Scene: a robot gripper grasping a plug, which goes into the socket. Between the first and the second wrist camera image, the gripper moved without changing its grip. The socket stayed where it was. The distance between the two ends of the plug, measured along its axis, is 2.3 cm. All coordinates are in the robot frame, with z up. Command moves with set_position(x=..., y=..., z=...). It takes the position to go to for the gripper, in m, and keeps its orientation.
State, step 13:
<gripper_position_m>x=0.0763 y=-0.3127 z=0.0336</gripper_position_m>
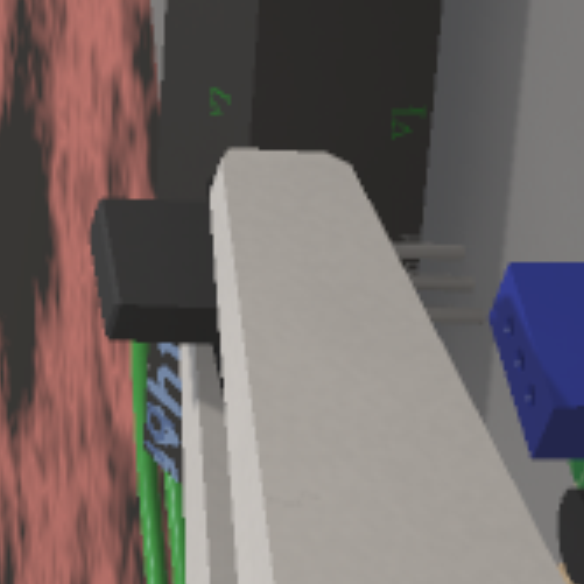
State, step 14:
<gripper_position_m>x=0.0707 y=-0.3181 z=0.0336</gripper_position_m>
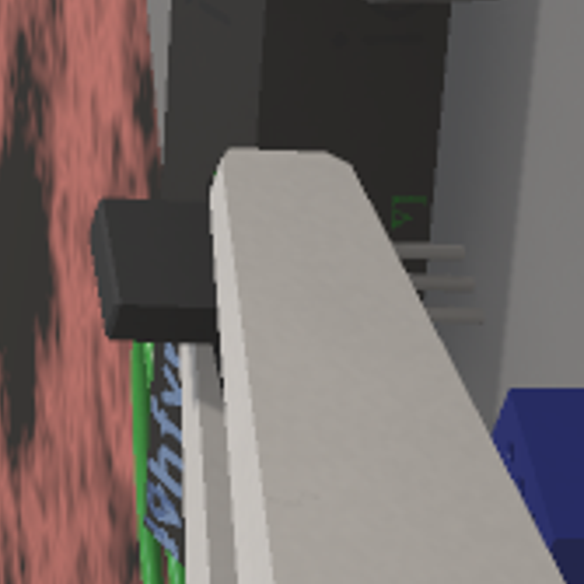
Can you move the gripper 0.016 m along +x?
set_position(x=0.0867, y=-0.3181, z=0.0336)

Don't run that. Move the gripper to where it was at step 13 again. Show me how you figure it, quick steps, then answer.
Now at x=0.0707 y=-0.3181 z=0.0336
Move by x=0.0056 y=0.0054 z=0.0000
x: 0.0707 + 0.0056 = 0.0763
y: -0.3181 + 0.0054 = -0.3127
z: 0.0336 + 0.0000 = 0.0336
Answer: set_position(x=0.0763, y=-0.3127, z=0.0336)
